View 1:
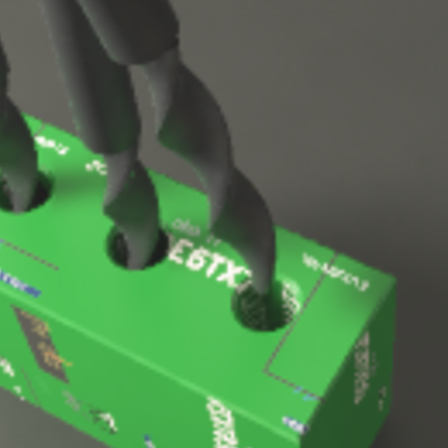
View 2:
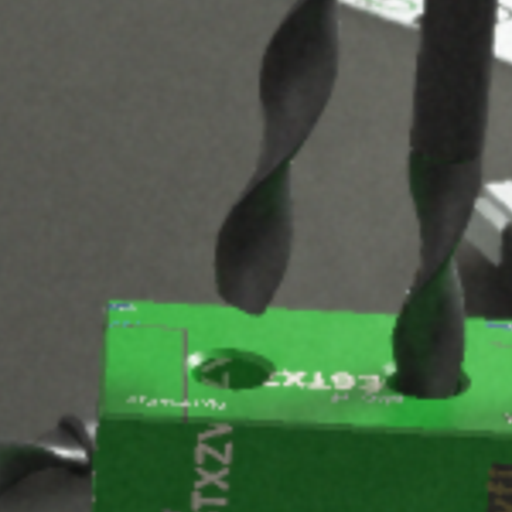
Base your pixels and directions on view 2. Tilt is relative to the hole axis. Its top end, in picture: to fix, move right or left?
left
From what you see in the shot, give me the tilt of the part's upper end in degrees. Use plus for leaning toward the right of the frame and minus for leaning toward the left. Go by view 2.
10°
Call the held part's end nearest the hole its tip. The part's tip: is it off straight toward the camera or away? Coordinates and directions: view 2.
Toward, by 6°.
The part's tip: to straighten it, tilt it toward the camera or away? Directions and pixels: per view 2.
Away, by 6°.
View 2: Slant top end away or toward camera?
toward
